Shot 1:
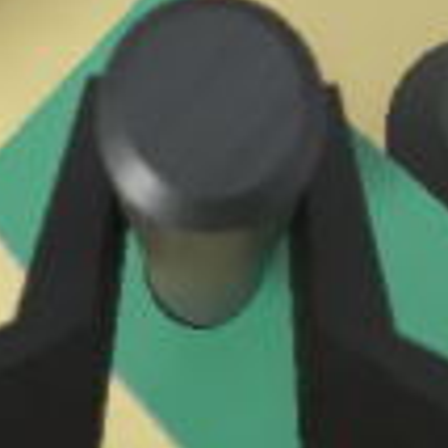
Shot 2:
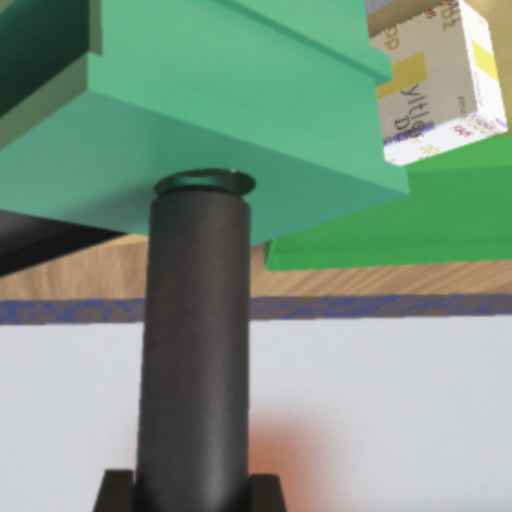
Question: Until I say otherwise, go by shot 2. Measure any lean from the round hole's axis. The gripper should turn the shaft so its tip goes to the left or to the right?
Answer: So the tip goes to the left.
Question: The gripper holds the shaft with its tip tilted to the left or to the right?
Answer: The tip is tilted to the right.
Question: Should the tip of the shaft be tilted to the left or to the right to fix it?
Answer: The tip should be tilted to the left.
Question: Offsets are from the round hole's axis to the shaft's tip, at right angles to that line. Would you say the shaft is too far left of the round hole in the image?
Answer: Yes
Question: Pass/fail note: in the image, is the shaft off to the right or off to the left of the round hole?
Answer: Off to the left
